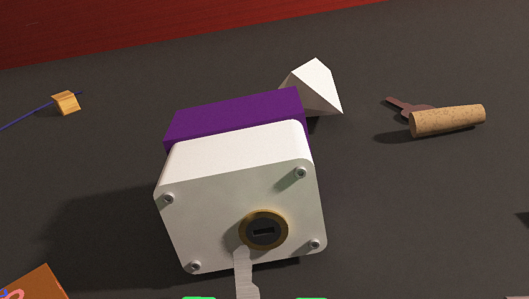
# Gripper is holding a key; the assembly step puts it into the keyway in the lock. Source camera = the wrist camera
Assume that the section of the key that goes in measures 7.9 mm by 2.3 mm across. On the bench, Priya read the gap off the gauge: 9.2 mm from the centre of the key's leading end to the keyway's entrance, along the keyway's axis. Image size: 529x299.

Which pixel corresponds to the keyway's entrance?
(263, 231)
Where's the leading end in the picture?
(243, 247)
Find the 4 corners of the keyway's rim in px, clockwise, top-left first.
(251, 230), (273, 226), (275, 232), (253, 236)
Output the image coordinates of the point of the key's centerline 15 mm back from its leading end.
(247, 282)
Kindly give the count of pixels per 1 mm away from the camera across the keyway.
2.0
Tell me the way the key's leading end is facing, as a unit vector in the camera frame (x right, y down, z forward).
[-0.13, -0.56, 0.82]
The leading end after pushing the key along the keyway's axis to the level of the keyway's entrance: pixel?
(243, 231)
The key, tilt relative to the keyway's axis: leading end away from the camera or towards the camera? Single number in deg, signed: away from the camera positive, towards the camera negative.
-6.7
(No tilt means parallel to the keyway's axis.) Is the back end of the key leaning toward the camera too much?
No
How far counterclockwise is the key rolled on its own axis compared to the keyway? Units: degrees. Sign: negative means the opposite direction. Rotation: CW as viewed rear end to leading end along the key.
-13.2
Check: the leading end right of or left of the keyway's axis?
Left
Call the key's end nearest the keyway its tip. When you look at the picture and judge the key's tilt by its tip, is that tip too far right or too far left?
The tip is too far left.
